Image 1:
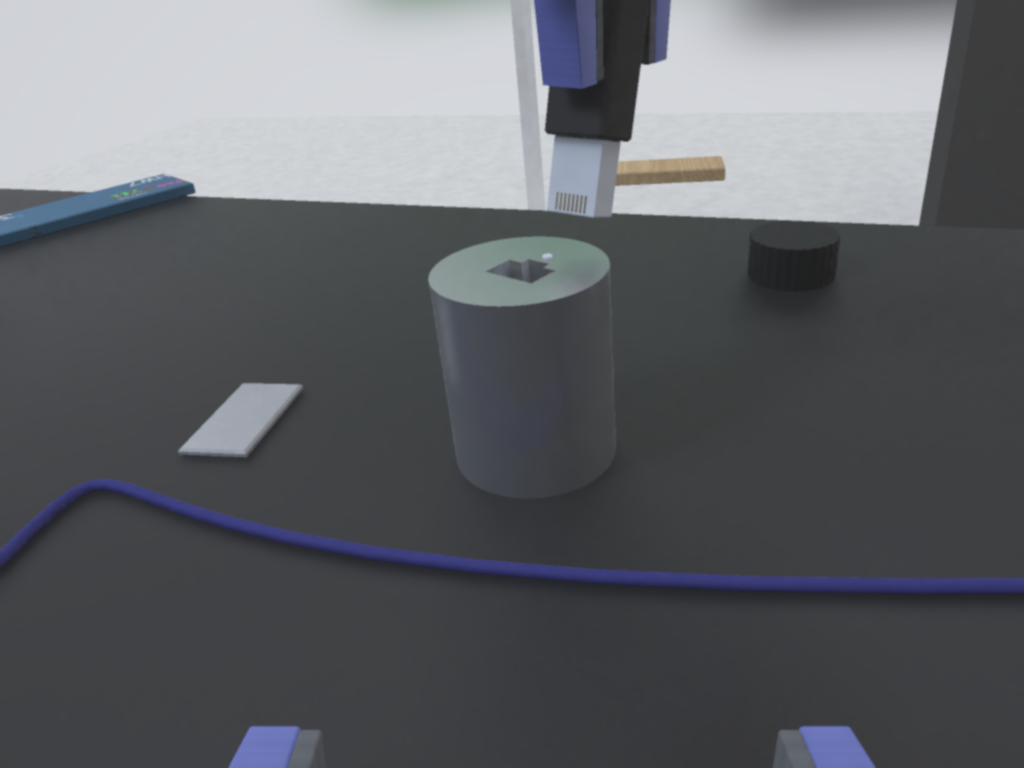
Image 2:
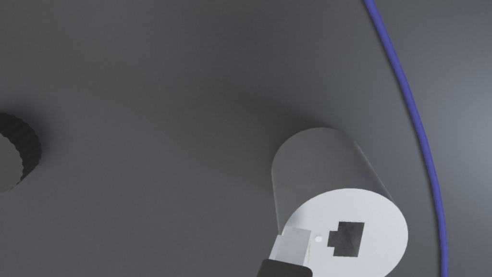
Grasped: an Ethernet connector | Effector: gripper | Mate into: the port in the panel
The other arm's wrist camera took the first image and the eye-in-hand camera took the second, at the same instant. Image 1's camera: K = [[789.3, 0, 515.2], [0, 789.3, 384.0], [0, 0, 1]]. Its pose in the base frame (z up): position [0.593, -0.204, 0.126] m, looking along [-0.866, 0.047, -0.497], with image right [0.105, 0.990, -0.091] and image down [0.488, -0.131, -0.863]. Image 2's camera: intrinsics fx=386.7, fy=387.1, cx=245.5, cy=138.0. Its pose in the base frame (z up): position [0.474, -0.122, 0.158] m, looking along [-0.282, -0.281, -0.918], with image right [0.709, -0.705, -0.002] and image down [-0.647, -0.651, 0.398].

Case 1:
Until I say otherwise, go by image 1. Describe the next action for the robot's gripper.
Tilt the Ethernet connector's back end 10 degrees left and 14 degrees closer to the camera, pivoting on its tip. Roll it 3 degrees clockwise, as seen from its back end. Shift the Ethernet connector 12.7 mm left and 10.0 mm closer to the camera. Then slide it straight in.
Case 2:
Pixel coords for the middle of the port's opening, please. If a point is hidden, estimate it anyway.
[520, 271]
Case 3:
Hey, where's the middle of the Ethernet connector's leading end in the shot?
[578, 214]
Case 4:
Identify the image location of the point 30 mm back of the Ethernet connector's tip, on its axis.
[596, 57]
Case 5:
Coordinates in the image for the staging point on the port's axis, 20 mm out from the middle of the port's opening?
[510, 171]
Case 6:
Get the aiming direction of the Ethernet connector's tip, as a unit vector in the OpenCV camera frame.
[-0.09, 0.95, 0.28]
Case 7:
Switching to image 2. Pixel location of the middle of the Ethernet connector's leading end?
[297, 245]
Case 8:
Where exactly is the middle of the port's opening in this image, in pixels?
[348, 239]
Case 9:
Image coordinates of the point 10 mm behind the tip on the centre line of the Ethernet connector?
[290, 271]
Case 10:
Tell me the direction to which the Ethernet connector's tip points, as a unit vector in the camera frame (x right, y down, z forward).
[0.30, -0.38, 0.87]
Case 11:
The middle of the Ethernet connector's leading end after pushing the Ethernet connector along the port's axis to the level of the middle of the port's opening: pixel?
[294, 228]
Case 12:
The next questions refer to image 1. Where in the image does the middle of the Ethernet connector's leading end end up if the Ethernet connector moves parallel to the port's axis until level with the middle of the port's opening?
[580, 248]
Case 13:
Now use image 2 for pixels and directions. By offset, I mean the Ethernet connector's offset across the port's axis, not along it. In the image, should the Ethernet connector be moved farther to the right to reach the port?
Yes
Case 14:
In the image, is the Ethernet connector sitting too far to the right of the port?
No
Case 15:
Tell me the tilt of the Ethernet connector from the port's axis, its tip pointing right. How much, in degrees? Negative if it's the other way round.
+16
